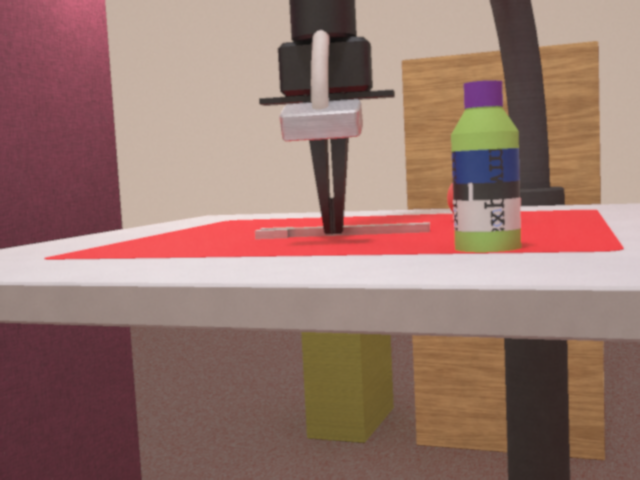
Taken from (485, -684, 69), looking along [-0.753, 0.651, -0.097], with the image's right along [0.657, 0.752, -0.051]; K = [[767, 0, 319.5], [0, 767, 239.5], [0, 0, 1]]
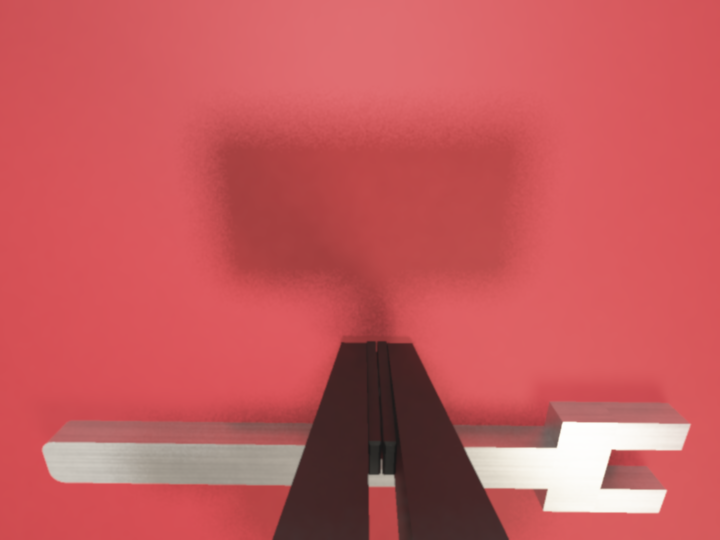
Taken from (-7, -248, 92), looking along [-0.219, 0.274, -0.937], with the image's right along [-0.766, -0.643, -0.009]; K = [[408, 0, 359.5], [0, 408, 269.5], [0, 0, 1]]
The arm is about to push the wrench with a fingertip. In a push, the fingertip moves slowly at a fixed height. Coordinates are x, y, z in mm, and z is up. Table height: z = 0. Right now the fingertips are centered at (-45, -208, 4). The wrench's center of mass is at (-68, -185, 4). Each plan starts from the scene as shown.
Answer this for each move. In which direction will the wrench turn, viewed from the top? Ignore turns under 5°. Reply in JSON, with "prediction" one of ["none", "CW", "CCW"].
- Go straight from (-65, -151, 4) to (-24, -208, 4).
{"prediction": "CW"}
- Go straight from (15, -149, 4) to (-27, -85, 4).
{"prediction": "CCW"}
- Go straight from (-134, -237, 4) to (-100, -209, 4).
{"prediction": "none"}
